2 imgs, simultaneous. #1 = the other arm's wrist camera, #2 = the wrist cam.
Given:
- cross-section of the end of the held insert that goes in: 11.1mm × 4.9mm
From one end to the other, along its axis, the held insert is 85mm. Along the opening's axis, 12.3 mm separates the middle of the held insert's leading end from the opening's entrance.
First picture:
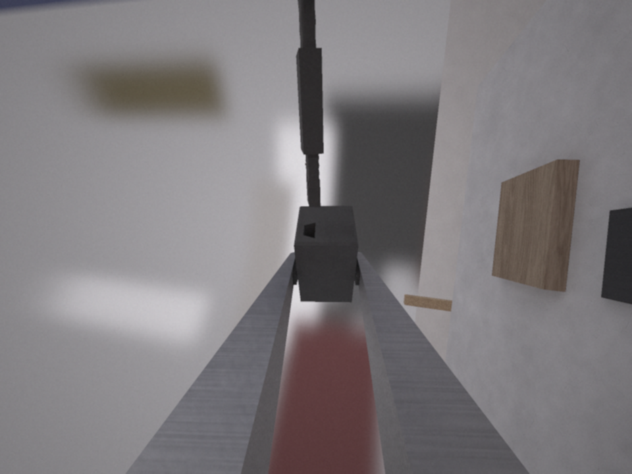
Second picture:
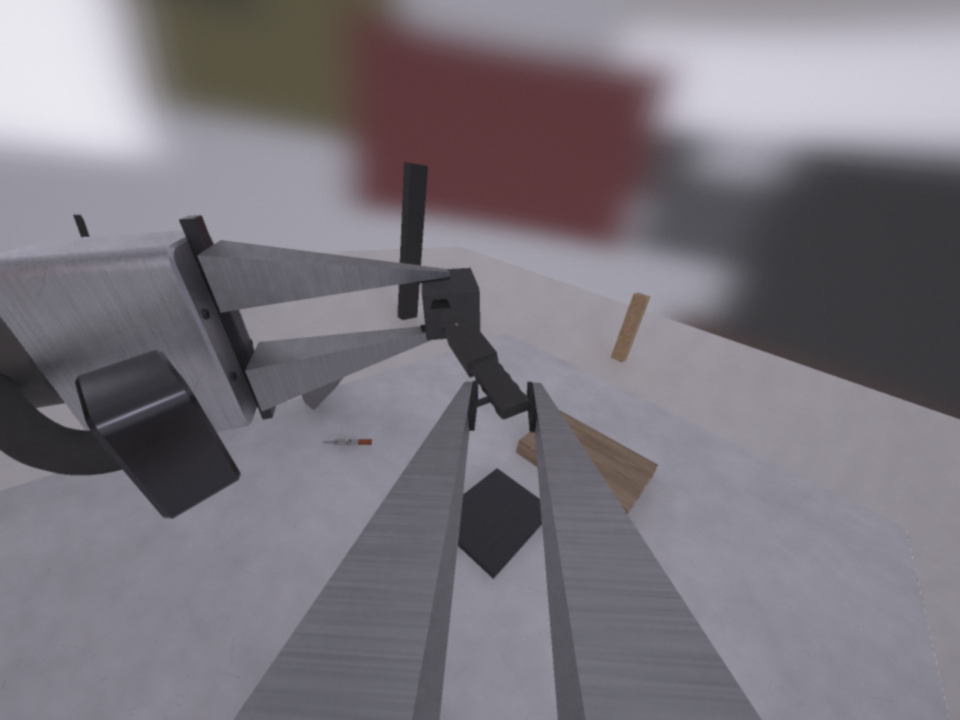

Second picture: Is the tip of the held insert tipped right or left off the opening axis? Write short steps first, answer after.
Tip at [448, 316]
50 mm back along its center line: [480, 360]
If it were straight, that would be at [455, 365]
The difference has a component of 25.0 px right
At about 2.49 px/mm, that's 25.0 / 2.49 = 10.0 mm
Its back end leans asin(10.0 / 50) = 12° that way, so its tip points left
Final answer: Left
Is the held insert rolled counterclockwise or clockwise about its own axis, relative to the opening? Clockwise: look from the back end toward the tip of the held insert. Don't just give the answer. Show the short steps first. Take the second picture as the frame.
Across its tip, its midline runs from [438, 319] to [457, 313]
Matched to the opening, that would run from [438, 317] to [457, 314]
So it's rolled about 10° counterclockwise
Final answer: Counterclockwise
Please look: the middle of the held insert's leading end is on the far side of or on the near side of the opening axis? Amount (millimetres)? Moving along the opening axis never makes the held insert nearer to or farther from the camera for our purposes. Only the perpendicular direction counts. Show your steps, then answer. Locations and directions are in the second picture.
The second picture: tip at [448, 316], opening at [440, 304]
The first picture: tip at [313, 203], opening at [309, 230]
Let g be the gap along the axis, d the offset away from the second picture's camera, and s the offset to the right in the second picture
s ≈ 3.2 mm
In the second picture it looks 6.6 mm out along the axis: 0.36 g + 0.93 d - 0.02 s = 6.6
In the first picture it looks 11.6 mm out along the axis: 0.78 g - 0.02 d + 0.62 s = 11.6
Solving: g = 12.4 mm, d = 2.4 mm
Final answer: Far side, 2.4 mm
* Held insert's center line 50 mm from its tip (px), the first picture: [308, 65]
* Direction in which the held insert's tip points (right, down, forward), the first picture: [0.03, 0.87, 0.48]
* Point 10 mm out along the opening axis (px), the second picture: [441, 311]
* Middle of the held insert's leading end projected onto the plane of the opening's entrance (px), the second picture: [446, 307]
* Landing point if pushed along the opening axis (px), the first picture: [314, 225]
